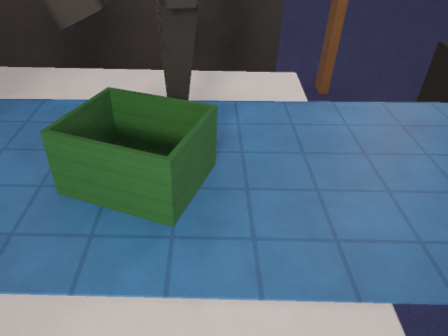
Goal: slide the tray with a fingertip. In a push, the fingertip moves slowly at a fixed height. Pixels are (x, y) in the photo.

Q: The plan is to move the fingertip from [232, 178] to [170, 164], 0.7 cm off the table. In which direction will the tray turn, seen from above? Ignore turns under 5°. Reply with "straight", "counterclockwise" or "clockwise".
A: counterclockwise
